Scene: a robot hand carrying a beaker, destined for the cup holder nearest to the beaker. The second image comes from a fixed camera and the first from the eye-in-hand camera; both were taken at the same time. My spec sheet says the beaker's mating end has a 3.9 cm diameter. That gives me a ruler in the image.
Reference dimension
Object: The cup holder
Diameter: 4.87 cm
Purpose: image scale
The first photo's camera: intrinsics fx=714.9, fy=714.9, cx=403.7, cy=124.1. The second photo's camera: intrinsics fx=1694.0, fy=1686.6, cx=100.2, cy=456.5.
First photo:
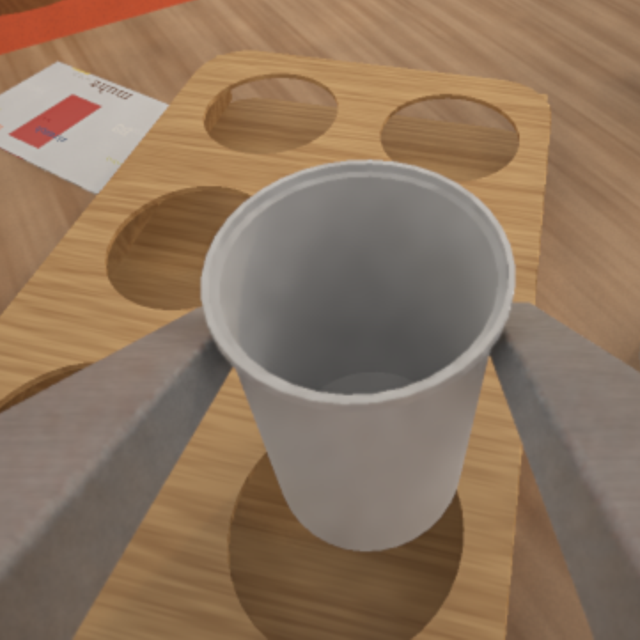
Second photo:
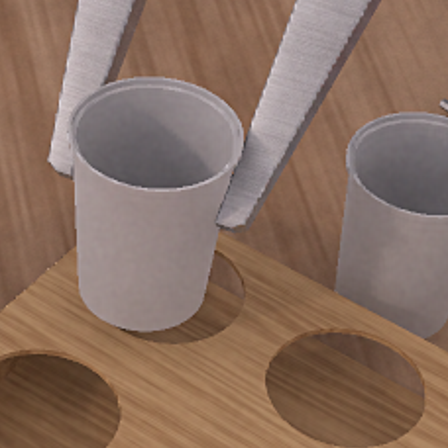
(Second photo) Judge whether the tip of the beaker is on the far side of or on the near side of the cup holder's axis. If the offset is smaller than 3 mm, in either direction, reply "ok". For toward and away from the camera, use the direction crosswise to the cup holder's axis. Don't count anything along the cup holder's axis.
near side
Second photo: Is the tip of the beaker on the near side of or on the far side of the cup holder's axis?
near side
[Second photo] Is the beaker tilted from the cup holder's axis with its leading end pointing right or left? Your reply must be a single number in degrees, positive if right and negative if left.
0
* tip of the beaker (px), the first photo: (370, 451)
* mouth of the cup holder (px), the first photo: (346, 523)
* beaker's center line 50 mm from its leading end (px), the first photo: (361, 302)
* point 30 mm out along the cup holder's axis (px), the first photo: (338, 449)
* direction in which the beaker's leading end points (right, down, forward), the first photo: [0.00, 0.79, 0.62]
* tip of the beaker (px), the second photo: (141, 285)
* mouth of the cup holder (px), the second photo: (168, 287)
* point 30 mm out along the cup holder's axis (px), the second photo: (175, 216)
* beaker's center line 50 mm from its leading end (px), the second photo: (153, 160)
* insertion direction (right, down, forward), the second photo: [-0.05, 0.64, 0.77]
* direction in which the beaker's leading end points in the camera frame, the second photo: [-0.05, 0.64, 0.77]
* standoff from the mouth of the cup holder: 8.3 mm
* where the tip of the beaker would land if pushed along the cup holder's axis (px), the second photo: (140, 304)
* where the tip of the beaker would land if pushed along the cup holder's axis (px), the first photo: (371, 470)
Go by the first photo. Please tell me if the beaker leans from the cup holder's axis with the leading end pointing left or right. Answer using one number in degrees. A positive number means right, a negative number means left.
0
